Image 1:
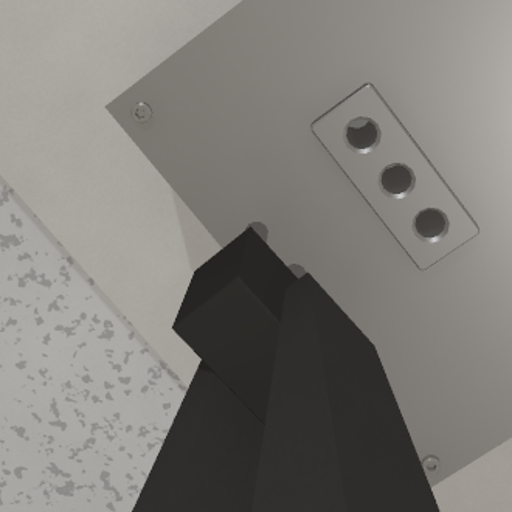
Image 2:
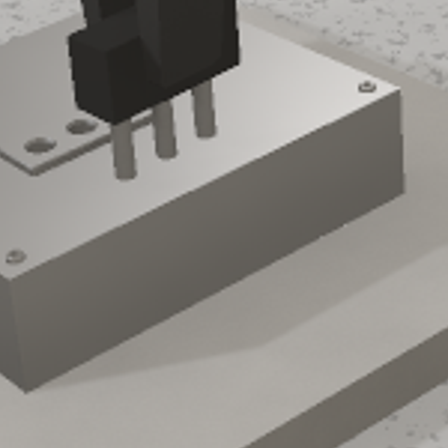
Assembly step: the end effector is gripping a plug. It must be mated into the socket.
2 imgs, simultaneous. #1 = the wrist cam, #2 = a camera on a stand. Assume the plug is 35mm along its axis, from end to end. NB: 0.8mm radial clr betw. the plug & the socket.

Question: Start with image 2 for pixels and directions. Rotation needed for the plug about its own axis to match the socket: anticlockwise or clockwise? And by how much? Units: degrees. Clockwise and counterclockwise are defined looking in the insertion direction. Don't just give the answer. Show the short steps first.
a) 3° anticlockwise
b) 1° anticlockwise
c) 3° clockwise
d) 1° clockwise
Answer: Across its leading end, its midline runs from x=118, y=179 to x=212, y=130
Matched to the socket, that would run from x=116, y=177 to x=215, y=131
So it's rolled about 3° anticlockwise
Answer: c
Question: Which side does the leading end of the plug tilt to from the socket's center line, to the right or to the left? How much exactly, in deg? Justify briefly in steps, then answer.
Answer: Leading end at x=166, y=154
10 mm back along its center line: x=162, y=114
If it were straight, that would be at x=162, y=114
The difference has a component of 0.0 px to the right
At about 4.53 px/mm, that's 0.0 / 4.53 = 0.0 mm
Its rear end leans asin(0.0 / 10) = 0° that way
Answer: 0°
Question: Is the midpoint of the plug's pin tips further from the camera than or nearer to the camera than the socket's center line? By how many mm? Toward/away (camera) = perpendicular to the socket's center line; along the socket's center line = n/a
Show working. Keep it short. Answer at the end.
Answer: Image 2: leading end at x=166, y=154, socket at x=81, y=126
Image 1: leading end at x=294, y=274, socket at x=396, y=180
Let g be the gap along the axis, d the offset away from image 2's camera, and s the offset to the right in image 2
s ≈ 18.6 mm
In image 2 it looks -8.5 mm out along the axis: 0.88 g + 0.47 d - 0.01 s = -8.5
In image 1 it looks -26.4 mm across the axis (right is positive): 0.95 d - 0.31 s = -26.4
Solving: g = 2.2 mm, d = -21.7 mm
Answer: Nearer, 21.7 mm
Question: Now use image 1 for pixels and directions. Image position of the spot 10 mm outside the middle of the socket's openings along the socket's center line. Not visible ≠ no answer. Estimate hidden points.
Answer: x=403, y=199
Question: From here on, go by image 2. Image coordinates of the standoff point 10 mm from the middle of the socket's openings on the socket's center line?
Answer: x=76, y=88
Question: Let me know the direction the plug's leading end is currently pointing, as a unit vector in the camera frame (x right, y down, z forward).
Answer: [0.12, 0.89, 0.44]
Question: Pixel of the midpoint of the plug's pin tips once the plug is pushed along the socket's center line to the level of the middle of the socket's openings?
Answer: x=167, y=162
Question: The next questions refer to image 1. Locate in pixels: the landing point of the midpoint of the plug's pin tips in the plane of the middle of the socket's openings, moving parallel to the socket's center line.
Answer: x=295, y=269
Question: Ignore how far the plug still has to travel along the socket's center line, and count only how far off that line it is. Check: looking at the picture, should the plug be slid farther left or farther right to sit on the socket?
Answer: Farther right
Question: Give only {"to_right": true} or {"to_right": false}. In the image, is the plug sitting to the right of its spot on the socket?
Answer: {"to_right": false}
